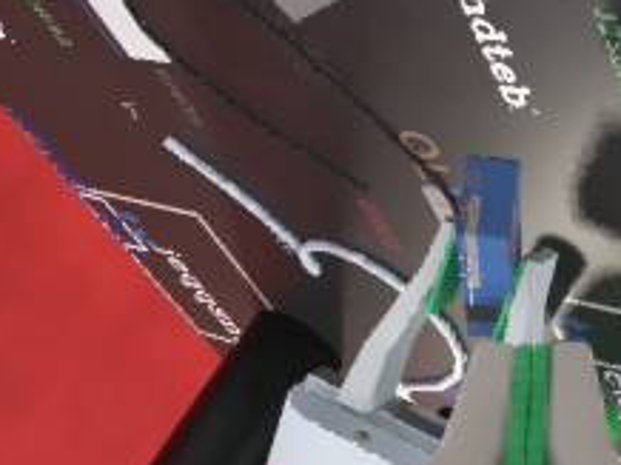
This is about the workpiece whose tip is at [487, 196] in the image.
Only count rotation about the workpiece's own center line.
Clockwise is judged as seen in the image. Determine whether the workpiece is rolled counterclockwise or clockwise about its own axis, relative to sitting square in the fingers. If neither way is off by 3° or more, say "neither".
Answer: counterclockwise

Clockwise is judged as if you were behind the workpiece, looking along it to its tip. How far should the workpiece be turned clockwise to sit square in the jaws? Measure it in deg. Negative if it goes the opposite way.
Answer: -22

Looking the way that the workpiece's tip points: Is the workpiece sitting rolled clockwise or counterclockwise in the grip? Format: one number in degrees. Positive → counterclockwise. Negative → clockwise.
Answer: -22
